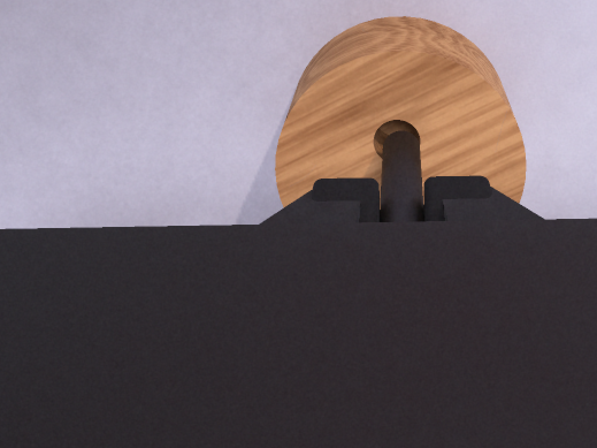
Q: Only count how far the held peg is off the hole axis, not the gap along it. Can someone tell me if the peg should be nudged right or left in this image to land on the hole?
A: It should be nudged left.

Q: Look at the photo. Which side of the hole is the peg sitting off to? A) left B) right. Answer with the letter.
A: B

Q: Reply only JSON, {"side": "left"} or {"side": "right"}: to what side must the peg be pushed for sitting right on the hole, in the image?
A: {"side": "left"}
